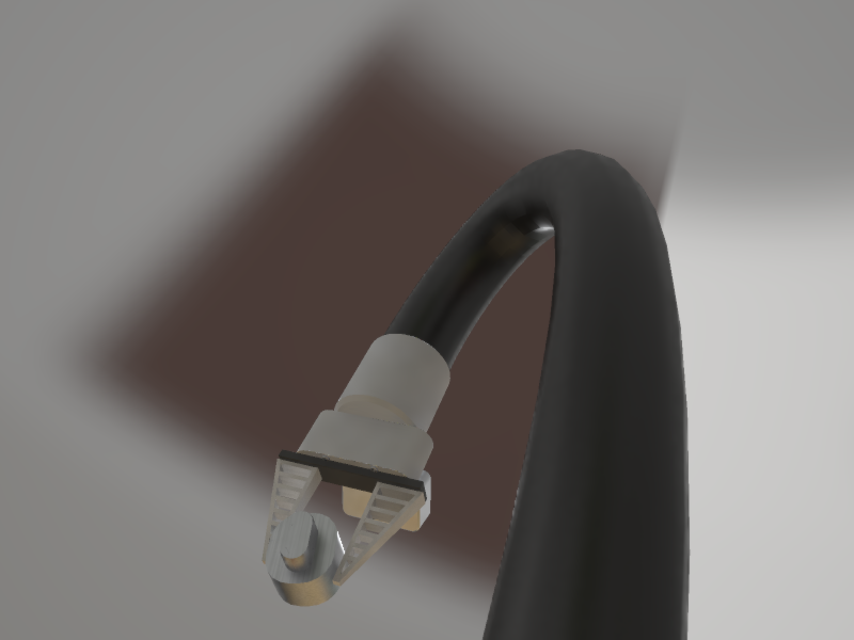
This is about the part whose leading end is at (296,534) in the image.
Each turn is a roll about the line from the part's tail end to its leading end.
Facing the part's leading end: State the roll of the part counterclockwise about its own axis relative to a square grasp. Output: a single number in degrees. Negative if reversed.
16.8
